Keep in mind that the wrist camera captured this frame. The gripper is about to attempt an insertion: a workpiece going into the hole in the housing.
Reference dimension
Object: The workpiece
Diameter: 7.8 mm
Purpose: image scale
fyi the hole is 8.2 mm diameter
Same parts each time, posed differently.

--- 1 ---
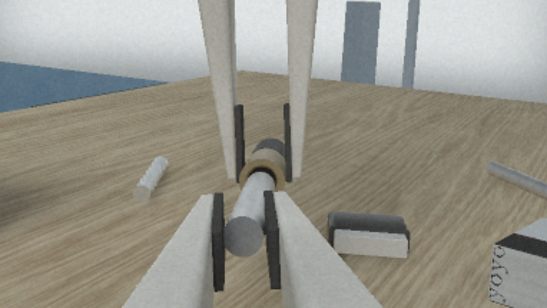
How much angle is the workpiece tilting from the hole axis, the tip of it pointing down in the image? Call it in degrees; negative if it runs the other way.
0
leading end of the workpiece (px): [260, 186]
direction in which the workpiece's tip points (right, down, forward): [0.09, -0.02, 1.00]

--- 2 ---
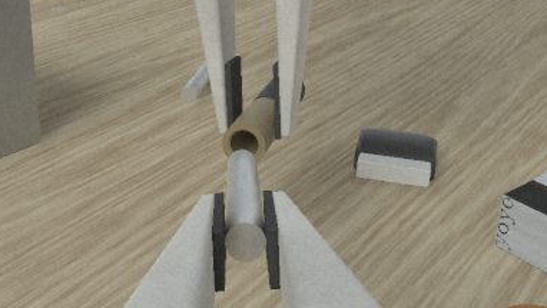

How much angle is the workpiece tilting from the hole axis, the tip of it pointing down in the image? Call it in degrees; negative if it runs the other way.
7
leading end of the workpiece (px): [242, 164]
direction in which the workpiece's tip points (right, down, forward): [0.00, -0.14, 0.99]

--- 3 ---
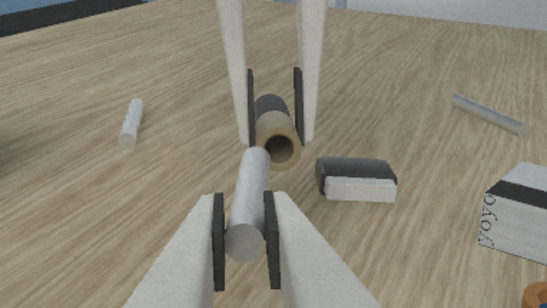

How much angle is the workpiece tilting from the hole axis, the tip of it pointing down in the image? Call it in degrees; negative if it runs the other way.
-1
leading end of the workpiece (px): [256, 160]
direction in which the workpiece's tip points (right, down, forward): [0.07, -0.16, 0.98]

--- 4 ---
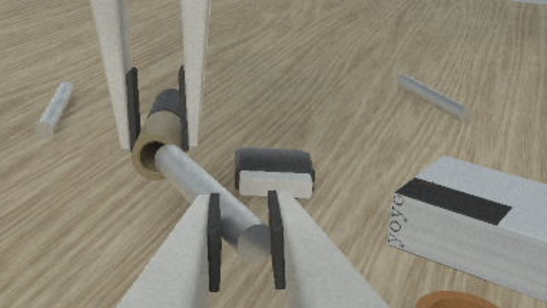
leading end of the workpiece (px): [168, 158]
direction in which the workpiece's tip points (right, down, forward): [-0.37, -0.18, 0.91]
